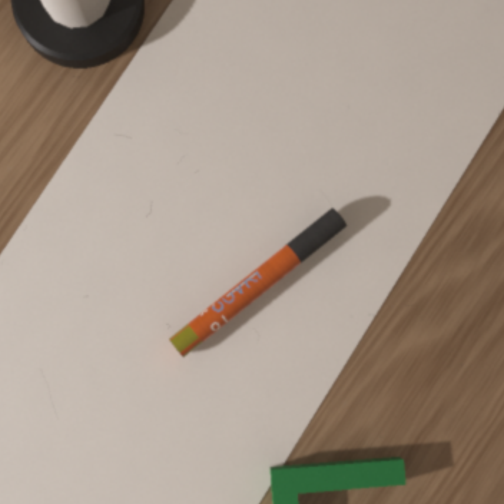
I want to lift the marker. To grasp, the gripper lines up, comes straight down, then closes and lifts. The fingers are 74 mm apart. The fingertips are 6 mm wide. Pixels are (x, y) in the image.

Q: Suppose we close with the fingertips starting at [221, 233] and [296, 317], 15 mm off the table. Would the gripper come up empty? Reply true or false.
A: true
